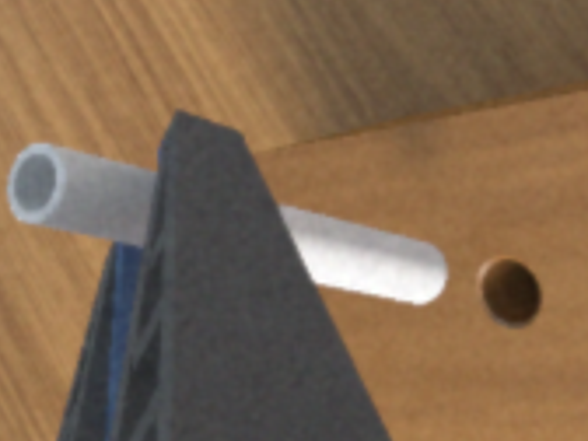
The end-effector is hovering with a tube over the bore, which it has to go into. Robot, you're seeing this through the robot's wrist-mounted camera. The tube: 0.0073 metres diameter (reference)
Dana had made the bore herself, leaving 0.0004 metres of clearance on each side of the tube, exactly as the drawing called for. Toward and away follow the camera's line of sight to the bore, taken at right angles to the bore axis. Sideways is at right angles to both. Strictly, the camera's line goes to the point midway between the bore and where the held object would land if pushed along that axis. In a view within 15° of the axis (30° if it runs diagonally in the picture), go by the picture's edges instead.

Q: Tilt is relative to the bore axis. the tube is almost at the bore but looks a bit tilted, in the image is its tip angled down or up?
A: its tip is angled down.
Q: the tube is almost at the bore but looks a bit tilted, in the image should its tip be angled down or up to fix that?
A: its tip should be angled up.
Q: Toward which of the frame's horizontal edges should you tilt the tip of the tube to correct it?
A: Toward the top edge
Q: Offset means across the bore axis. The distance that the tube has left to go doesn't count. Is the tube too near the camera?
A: No
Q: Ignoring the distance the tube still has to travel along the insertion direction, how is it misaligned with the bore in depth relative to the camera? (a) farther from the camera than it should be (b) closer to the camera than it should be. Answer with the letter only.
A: a
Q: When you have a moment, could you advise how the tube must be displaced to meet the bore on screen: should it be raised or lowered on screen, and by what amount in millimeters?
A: Lowered, 6.3 mm
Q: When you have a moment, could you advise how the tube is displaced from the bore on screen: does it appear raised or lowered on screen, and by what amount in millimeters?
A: Raised, 6.3 mm
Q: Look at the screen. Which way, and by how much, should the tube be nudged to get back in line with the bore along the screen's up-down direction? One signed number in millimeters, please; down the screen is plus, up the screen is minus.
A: +6.3 mm
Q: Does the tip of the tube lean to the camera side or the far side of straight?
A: It leans to the far side, by 8°.
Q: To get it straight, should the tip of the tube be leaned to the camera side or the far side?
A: Lean it 8° to the camera side.
